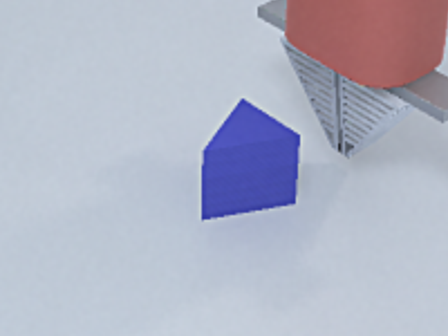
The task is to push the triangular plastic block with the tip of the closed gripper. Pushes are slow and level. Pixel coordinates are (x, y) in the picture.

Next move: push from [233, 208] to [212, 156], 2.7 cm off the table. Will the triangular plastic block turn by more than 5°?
Yes
